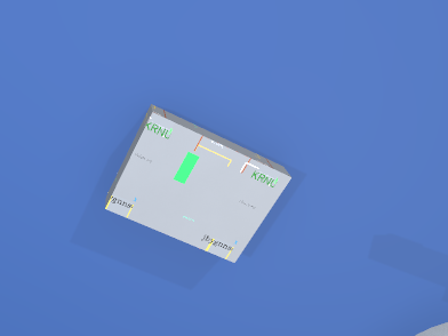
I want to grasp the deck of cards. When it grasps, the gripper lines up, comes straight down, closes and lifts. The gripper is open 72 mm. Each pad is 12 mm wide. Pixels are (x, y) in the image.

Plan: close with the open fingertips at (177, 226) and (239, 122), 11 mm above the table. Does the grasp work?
No.
